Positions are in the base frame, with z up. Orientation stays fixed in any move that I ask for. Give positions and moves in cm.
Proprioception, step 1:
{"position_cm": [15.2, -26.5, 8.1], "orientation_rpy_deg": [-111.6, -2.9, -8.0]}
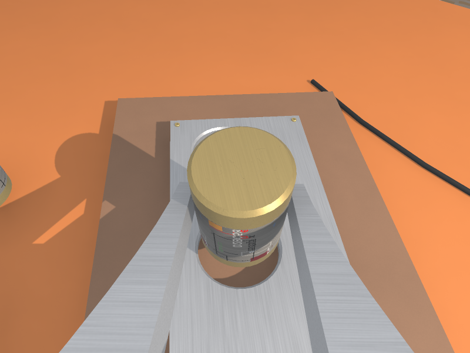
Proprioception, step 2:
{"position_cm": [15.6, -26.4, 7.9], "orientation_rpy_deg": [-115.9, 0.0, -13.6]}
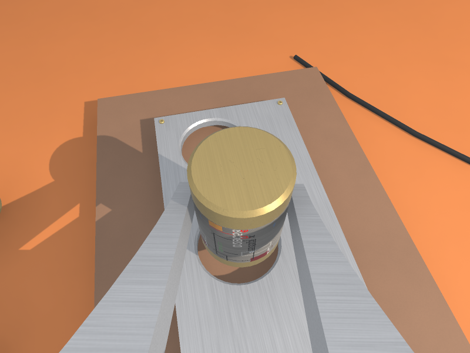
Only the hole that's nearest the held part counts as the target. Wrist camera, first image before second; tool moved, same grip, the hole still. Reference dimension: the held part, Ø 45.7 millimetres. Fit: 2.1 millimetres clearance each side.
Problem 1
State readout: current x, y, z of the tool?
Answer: [15.6, -26.4, 7.9]
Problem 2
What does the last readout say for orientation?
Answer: [-115.9, 0.0, -13.6]
